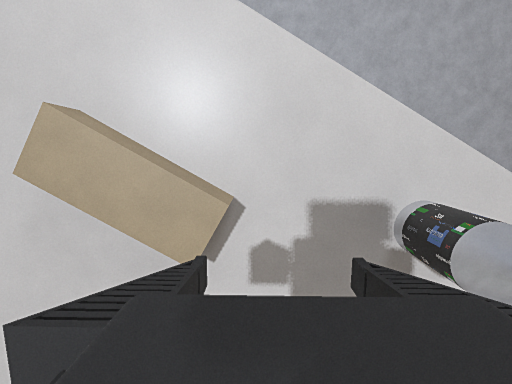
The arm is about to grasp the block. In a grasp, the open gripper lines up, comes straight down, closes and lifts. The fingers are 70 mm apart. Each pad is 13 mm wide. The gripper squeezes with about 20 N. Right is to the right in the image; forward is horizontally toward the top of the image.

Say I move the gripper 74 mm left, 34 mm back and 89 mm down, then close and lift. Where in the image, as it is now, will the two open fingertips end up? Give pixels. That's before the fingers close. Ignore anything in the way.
(142, 261) and (224, 262)

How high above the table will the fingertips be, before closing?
35 mm

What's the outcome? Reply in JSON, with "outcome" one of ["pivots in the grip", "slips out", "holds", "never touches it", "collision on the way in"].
{"outcome": "slips out"}

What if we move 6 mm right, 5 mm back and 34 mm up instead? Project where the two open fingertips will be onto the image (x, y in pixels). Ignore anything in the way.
(207, 325) and (400, 328)

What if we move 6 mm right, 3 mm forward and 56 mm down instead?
(231, 230) and (332, 231)

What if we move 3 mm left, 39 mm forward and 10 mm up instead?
(193, 194) and (357, 196)

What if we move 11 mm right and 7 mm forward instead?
(228, 257) and (374, 258)

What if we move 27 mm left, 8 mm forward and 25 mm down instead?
(168, 238) and (289, 239)

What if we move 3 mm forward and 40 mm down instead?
(218, 237) and (329, 238)

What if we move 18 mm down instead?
(213, 256) and (340, 258)

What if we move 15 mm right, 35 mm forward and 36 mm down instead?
(241, 190) and (358, 191)
